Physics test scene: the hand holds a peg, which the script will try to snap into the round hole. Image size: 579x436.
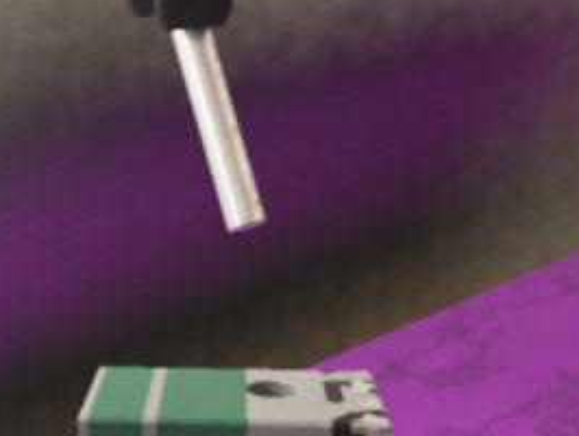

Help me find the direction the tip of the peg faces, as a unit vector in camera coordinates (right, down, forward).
[0.26, 0.96, -0.12]

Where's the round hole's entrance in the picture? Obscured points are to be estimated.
[272, 388]

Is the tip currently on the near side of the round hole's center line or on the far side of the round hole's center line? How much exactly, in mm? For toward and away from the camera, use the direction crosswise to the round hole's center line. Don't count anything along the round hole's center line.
1.4 mm to the near side

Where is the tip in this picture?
[247, 225]

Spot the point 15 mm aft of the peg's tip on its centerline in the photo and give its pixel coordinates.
[210, 97]

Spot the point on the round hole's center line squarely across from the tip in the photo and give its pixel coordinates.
[275, 223]

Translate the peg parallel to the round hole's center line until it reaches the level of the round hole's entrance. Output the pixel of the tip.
[244, 391]

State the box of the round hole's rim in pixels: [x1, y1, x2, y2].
[247, 379, 297, 397]

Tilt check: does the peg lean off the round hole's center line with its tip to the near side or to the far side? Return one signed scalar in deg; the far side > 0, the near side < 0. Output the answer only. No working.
-20

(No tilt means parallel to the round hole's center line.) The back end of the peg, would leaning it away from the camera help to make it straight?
No

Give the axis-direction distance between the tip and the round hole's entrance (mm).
19.3

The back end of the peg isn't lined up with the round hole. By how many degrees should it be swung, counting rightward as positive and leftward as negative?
+17°
